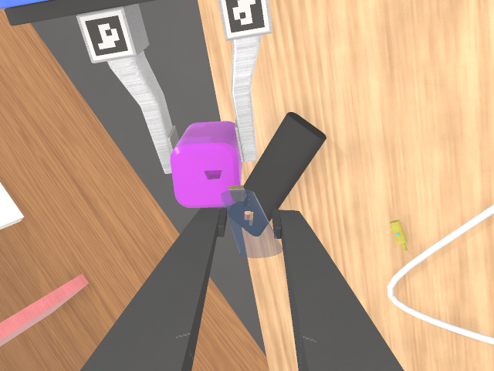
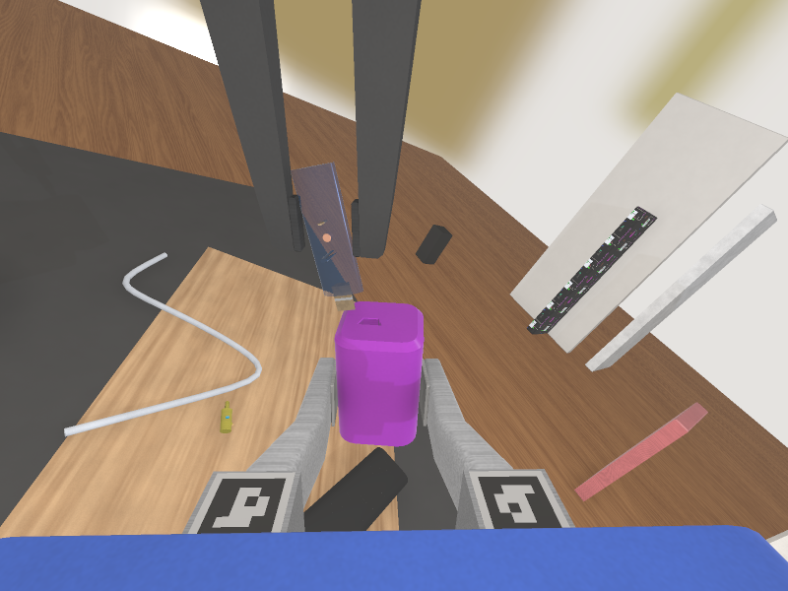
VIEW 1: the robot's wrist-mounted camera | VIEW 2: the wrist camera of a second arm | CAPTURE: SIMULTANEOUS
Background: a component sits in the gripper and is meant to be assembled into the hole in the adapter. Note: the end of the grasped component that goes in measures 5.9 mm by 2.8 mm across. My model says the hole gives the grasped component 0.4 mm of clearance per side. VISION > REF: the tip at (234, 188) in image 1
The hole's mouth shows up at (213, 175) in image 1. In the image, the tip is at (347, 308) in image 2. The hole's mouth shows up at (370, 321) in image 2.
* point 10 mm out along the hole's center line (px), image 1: (211, 184)
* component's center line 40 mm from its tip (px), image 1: (258, 244)
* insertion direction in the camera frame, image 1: [0.00, -0.35, 0.94]
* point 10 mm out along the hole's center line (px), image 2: (370, 292)
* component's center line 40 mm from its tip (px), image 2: (315, 180)
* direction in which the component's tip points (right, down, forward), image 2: [0.18, 0.91, 0.37]
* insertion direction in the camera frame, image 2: [-0.03, 0.88, 0.47]
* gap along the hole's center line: 0.7 mm
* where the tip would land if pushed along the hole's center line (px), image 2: (347, 310)
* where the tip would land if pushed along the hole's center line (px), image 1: (234, 187)
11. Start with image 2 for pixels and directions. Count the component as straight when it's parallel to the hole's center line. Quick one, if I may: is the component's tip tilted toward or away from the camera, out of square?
Toward
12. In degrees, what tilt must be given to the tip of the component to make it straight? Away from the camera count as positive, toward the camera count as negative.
+7°
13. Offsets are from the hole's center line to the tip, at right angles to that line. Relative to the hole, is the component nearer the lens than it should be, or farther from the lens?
Farther
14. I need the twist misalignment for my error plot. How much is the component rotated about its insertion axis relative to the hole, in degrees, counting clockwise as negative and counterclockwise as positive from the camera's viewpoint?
-7°
